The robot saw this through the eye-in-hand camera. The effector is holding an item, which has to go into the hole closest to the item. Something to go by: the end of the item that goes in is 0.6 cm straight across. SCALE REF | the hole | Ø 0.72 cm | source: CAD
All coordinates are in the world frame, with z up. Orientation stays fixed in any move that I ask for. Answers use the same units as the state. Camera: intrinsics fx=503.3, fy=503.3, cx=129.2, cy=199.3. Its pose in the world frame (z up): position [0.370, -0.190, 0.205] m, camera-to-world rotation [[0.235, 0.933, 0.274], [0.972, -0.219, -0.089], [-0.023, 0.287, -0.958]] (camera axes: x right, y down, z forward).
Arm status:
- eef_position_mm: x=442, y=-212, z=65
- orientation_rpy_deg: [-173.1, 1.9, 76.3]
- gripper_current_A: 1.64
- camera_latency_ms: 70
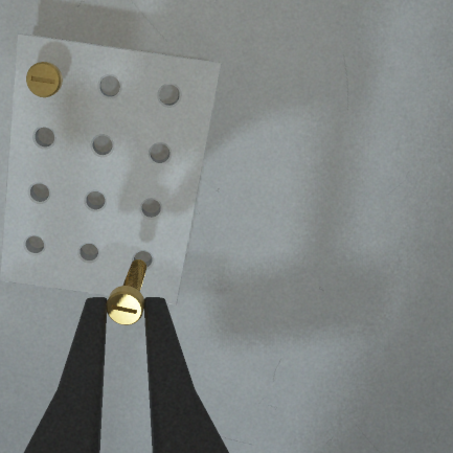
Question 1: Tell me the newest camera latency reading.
70 ms
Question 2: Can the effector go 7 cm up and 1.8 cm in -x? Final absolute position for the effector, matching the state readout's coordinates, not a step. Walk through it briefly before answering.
Now at x=442, y=-212, z=65
Move by x=-18, y=0, z=70
x: 442 - 18 = 424
y: -212 + 0 = -212
z: 65 + 70 = 135
Final answer: x=424, y=-212, z=135
